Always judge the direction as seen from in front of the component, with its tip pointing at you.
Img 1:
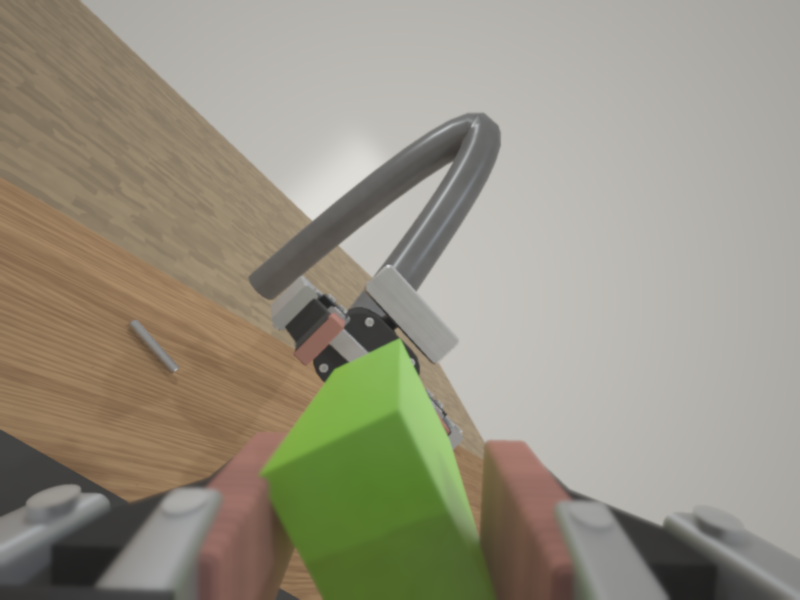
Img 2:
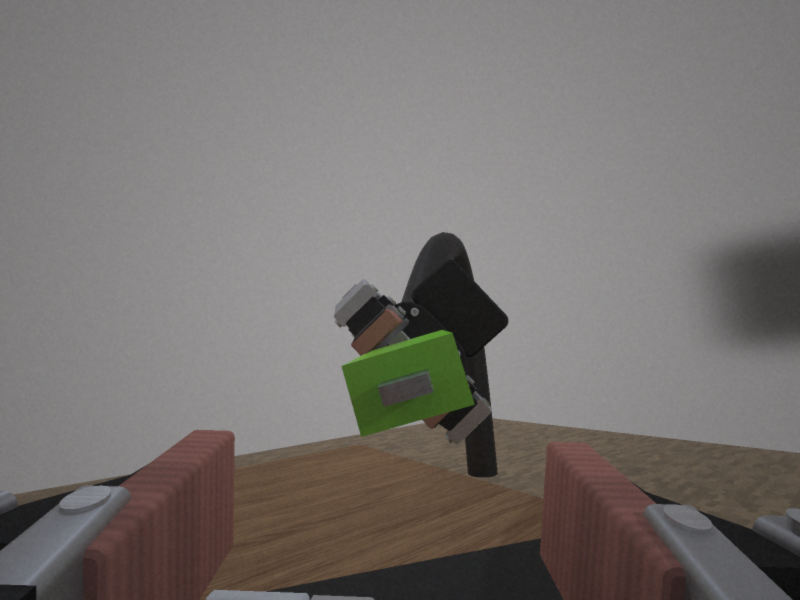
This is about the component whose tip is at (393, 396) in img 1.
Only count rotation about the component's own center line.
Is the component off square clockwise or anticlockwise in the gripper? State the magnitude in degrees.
28 degrees clockwise
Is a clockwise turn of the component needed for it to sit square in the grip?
no
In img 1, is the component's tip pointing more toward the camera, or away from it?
away
